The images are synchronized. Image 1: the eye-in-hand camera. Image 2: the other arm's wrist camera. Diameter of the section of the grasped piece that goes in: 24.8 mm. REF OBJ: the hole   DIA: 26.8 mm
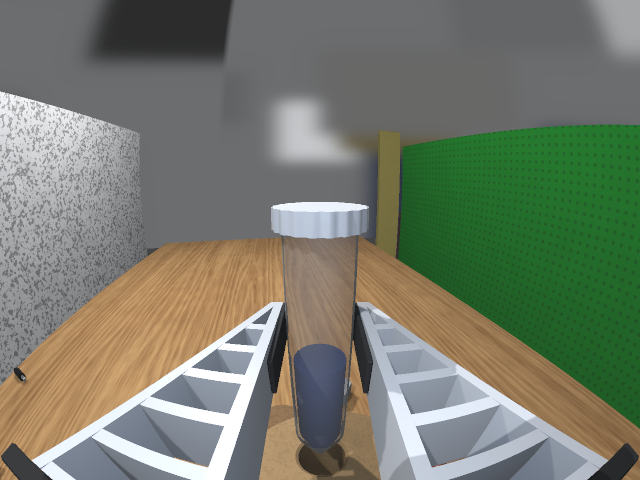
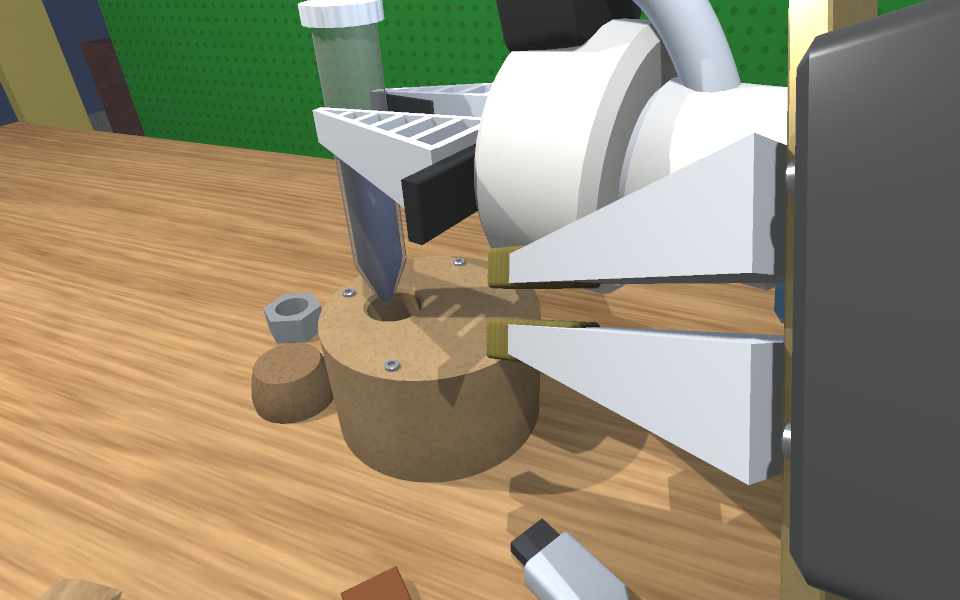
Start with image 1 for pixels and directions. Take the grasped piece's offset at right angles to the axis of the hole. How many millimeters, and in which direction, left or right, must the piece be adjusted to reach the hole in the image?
1.2 mm, right
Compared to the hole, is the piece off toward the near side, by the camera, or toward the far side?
Toward the far side, 3.5 mm.
